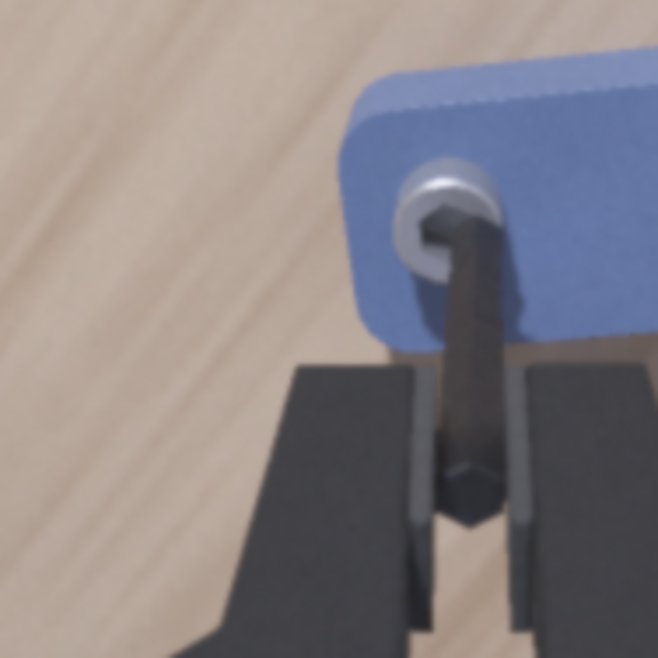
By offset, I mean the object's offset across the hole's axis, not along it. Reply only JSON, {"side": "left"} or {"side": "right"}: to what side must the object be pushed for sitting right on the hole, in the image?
{"side": "left"}

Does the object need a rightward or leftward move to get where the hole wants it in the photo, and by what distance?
Leftward, 3 mm
